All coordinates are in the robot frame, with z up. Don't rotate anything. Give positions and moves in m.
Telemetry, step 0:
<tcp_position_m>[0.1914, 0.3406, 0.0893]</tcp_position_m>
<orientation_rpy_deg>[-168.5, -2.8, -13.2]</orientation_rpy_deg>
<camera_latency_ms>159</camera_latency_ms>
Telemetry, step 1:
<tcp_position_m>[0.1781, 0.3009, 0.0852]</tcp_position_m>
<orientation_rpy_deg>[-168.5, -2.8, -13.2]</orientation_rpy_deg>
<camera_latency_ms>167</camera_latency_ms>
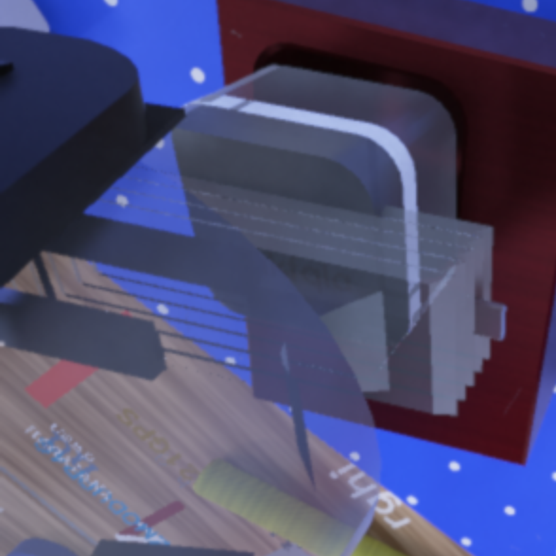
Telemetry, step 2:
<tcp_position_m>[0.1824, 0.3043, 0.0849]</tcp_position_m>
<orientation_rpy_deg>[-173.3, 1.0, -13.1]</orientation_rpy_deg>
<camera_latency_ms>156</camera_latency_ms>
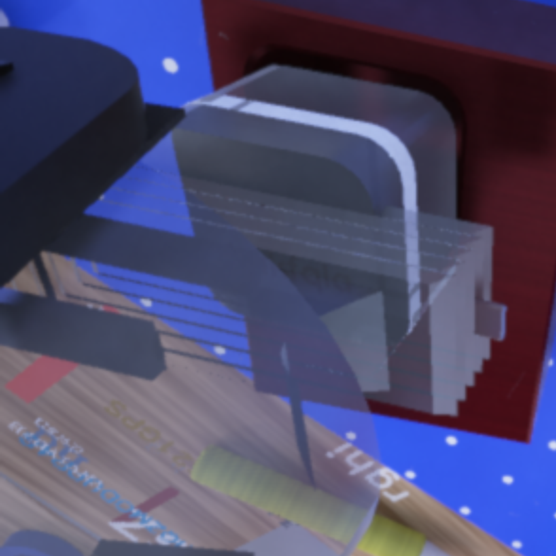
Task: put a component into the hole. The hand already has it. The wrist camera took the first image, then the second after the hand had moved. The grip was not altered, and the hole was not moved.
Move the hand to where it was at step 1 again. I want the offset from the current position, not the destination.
[-0.0043, -0.0034, 0.0003]
